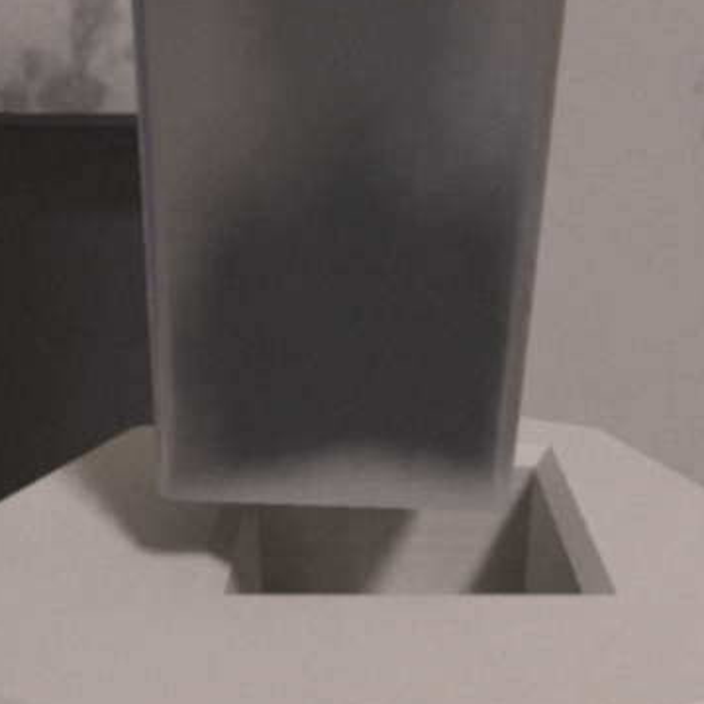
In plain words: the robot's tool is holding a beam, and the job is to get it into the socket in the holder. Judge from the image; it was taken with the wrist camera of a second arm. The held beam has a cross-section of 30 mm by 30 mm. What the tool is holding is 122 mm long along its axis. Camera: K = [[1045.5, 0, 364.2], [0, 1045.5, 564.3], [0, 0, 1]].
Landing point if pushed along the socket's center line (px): [339, 509]
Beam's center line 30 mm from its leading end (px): [348, 101]
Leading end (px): [338, 442]
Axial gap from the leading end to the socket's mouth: 7 mm
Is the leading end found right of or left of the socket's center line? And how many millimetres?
Left, 6 mm
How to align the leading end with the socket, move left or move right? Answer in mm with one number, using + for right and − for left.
6
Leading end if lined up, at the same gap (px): [400, 441]
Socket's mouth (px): [399, 508]
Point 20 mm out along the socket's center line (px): [402, 306]
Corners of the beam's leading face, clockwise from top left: [203, 389], [478, 399], [513, 512], [153, 499]
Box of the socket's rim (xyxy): [220, 450, 589, 584]
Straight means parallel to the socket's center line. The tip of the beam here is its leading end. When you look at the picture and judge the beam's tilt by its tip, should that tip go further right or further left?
The tip should go further right.
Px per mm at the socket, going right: 10.1
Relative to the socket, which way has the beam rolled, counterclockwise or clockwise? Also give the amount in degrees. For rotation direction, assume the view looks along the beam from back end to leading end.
0°
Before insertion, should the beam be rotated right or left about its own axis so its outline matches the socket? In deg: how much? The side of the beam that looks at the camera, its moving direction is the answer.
0°
